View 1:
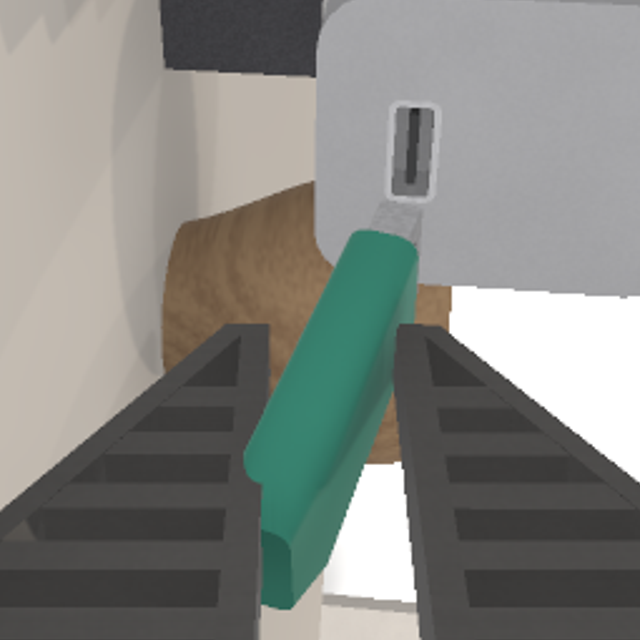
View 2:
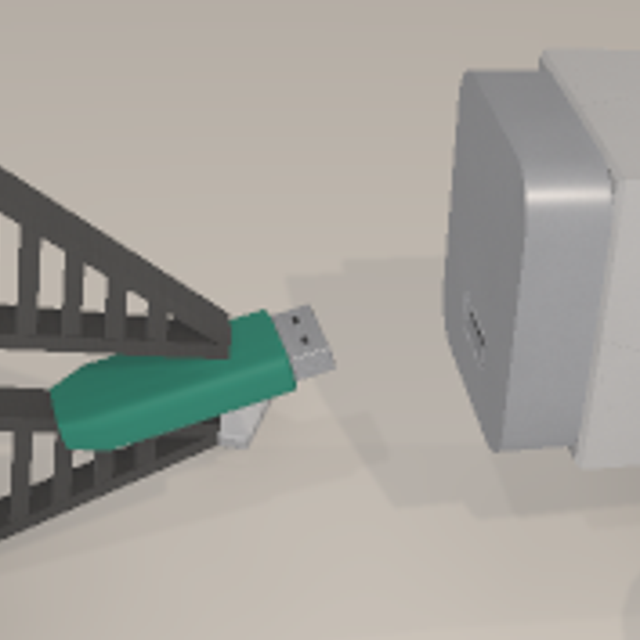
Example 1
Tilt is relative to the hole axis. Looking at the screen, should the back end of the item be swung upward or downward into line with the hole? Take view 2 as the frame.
upward

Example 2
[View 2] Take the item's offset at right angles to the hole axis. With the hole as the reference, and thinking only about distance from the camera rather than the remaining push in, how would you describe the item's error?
Further from the camera than the target

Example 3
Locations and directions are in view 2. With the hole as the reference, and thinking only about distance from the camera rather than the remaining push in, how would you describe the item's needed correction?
Closer to the camera

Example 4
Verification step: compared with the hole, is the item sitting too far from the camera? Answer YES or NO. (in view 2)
YES

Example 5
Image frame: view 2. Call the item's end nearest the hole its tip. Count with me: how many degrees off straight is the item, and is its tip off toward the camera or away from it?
2.6 degrees, toward the camera.
